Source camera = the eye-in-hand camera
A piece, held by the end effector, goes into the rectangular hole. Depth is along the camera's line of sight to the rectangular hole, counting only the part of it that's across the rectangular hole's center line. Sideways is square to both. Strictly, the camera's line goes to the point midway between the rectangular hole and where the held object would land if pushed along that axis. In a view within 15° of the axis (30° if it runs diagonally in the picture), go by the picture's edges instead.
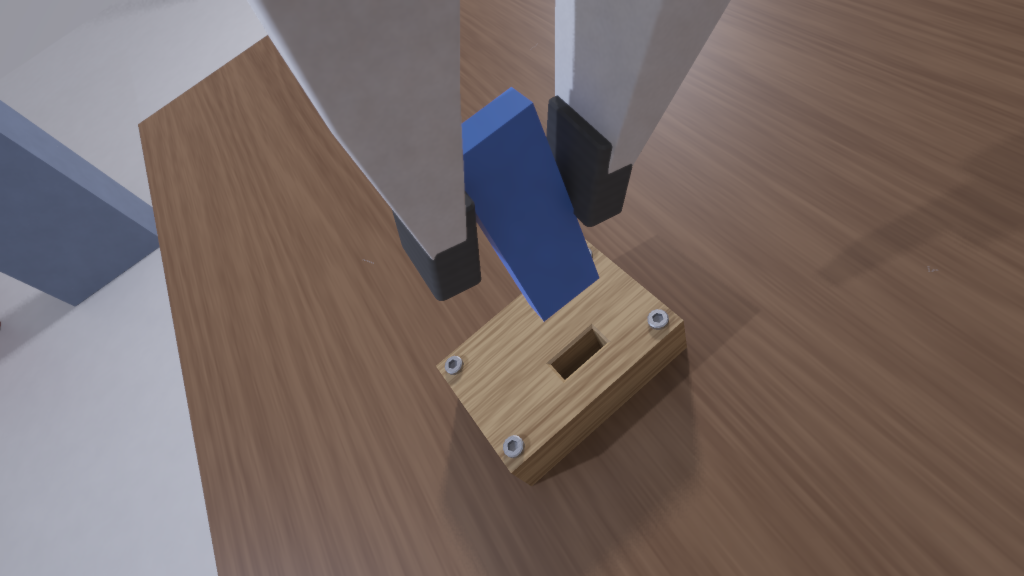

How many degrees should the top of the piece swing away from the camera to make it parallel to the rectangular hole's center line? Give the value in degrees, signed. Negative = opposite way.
-1
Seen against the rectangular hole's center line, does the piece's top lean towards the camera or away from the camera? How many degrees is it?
1° away
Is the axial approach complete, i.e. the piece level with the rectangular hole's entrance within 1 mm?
No
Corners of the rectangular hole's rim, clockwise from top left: (549, 363), (591, 327), (606, 341), (564, 379)
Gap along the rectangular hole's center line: 44.8 mm
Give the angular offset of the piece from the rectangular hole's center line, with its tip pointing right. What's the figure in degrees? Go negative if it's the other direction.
0
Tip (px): (564, 291)
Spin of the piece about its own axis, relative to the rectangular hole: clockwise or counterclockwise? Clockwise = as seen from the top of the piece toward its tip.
Clockwise
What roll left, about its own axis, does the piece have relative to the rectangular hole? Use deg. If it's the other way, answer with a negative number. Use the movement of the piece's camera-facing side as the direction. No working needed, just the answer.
3
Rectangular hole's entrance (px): (578, 352)
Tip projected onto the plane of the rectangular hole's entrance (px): (597, 359)
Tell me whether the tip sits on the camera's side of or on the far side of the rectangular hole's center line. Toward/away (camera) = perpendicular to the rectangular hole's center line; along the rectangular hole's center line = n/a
Camera's side
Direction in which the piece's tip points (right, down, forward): [0.33, 0.51, 0.79]
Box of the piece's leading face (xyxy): [529, 262, 599, 321]
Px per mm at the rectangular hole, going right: 3.0
